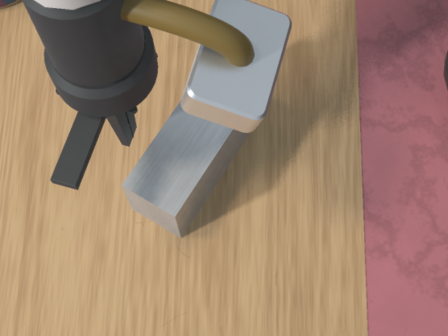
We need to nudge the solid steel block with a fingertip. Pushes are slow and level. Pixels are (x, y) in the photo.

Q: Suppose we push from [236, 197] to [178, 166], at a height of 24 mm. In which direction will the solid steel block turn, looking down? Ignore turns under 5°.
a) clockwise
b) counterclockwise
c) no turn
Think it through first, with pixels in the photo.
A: In the photo, it goes mostly left.
The center of mass is at [197, 146].
The push's line passes below the center of mass.
Pushing left, below the center of mass, turns it clockwise.
Answer: a
